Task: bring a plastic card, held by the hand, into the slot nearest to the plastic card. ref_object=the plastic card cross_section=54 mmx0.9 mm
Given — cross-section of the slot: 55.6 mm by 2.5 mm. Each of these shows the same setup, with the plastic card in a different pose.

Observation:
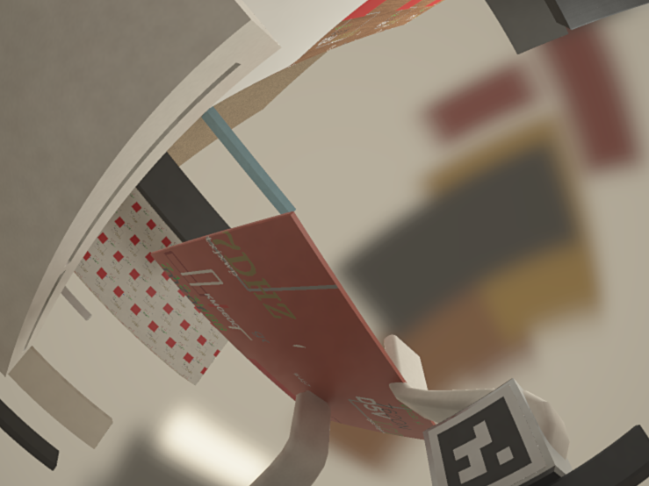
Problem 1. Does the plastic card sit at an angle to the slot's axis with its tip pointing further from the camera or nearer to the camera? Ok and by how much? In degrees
8.9° nearer

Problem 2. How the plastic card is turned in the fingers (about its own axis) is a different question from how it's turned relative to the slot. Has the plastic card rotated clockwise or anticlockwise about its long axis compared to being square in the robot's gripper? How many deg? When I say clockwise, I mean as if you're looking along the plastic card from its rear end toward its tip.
31.1° anticlockwise

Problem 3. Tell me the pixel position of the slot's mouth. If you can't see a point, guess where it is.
(123, 182)

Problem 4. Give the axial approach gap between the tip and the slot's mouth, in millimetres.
16.6

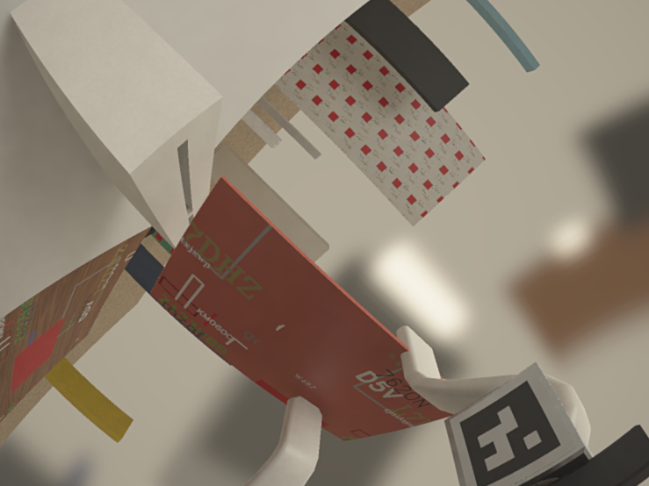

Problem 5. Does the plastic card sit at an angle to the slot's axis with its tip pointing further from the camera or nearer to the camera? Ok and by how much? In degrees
0.6° further

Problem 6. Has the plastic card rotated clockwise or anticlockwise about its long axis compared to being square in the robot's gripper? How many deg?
16.0° anticlockwise

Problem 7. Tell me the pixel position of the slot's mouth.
(187, 189)

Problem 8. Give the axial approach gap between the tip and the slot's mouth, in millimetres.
8.4

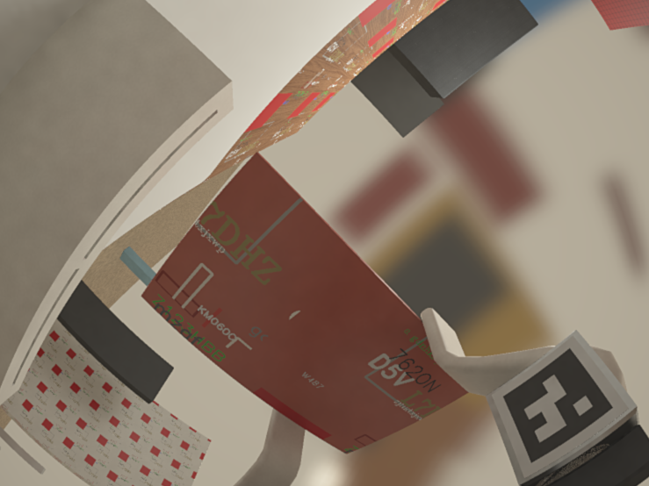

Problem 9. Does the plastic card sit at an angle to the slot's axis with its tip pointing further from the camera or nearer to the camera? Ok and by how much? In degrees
1.3° further

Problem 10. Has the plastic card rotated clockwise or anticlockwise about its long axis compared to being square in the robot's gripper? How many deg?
0.4° anticlockwise

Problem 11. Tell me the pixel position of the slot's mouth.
(144, 183)

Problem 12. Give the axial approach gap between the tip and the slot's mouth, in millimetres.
19.0

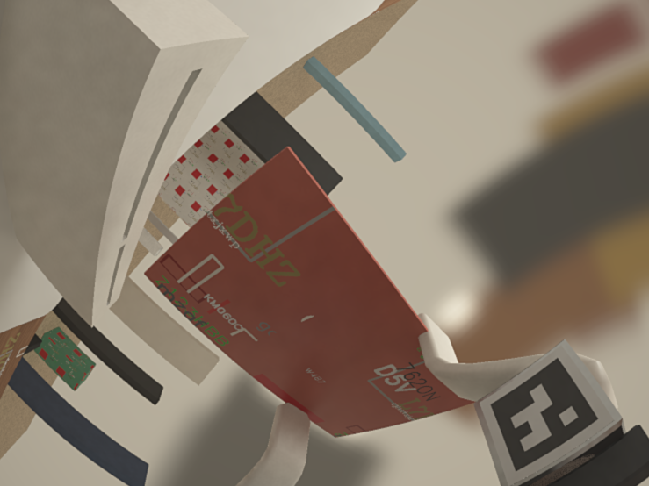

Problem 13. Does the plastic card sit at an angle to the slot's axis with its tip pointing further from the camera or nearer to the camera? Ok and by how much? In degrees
6.8° nearer

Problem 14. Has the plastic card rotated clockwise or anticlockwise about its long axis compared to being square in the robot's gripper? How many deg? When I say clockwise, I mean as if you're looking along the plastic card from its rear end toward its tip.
10.3° anticlockwise

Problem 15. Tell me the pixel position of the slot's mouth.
(145, 177)

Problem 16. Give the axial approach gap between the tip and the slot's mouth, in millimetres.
14.3
